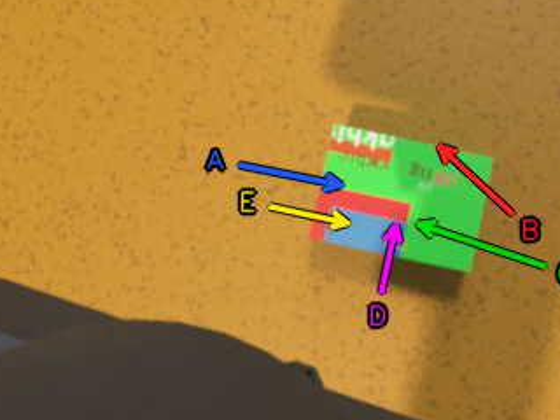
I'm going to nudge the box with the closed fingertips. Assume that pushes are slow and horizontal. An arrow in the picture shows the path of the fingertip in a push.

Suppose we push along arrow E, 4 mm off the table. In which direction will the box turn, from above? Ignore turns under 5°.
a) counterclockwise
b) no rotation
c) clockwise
a
